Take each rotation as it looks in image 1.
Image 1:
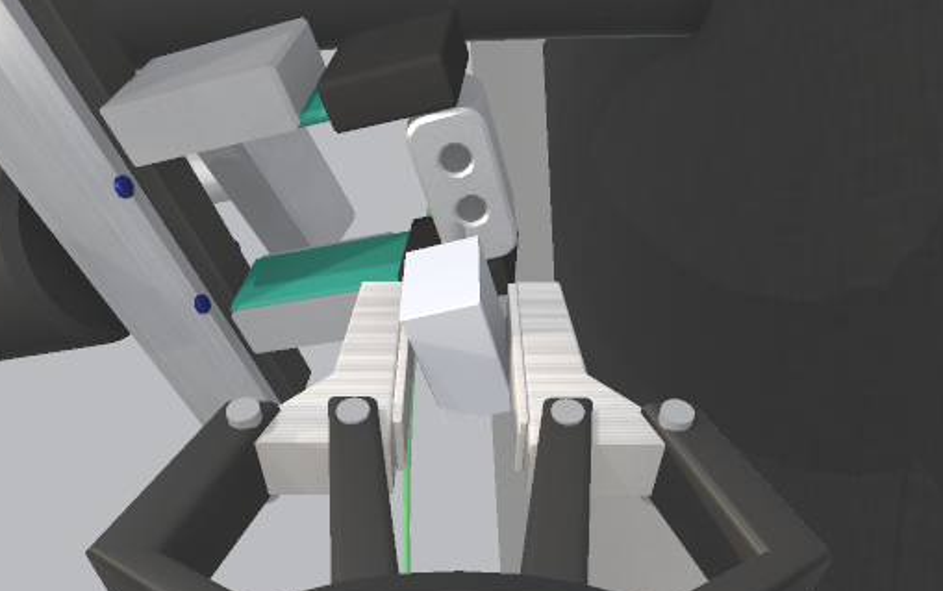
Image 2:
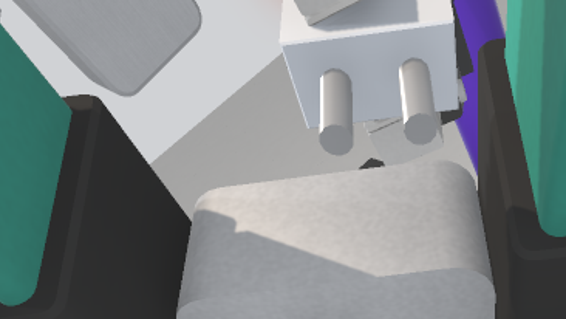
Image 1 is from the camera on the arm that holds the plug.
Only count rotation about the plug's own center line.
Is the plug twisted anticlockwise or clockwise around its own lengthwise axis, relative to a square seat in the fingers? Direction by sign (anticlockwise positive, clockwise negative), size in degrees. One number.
16.2
